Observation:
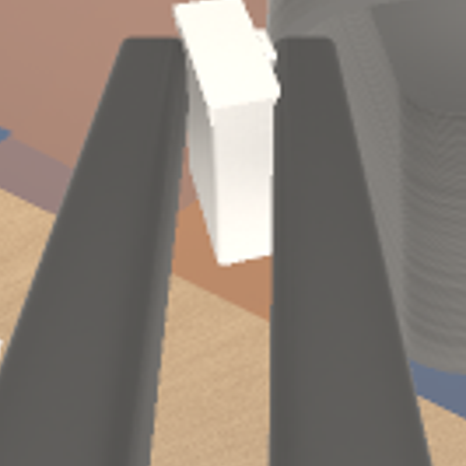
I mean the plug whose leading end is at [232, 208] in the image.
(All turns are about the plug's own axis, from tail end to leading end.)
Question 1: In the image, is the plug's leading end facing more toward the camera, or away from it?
Away
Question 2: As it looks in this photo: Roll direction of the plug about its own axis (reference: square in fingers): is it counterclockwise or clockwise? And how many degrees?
Counterclockwise, 16.2°
